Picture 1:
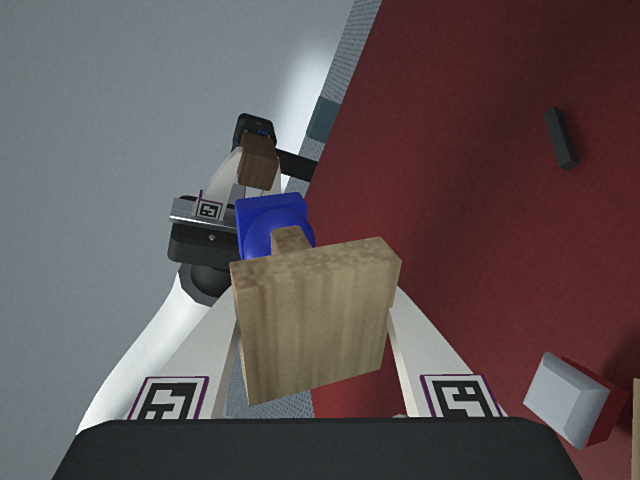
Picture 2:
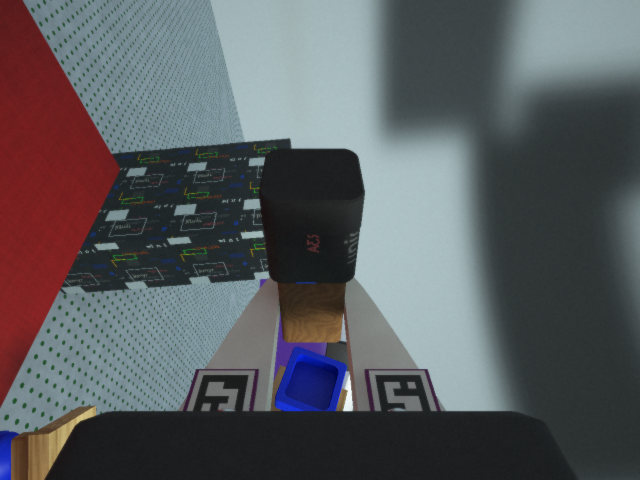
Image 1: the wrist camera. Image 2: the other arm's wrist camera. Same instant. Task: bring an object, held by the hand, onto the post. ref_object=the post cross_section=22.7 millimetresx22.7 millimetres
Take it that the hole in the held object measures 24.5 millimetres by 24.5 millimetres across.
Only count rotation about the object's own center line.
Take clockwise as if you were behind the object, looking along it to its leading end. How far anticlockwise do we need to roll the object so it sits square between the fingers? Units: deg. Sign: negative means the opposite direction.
2
